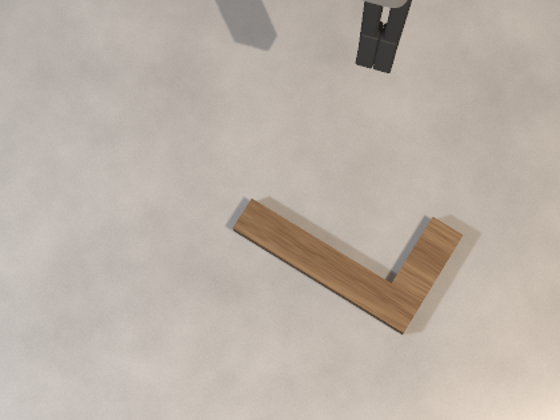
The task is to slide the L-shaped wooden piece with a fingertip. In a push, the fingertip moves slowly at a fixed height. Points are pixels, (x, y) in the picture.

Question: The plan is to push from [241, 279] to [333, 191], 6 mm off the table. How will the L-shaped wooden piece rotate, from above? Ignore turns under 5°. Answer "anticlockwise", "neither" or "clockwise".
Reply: clockwise
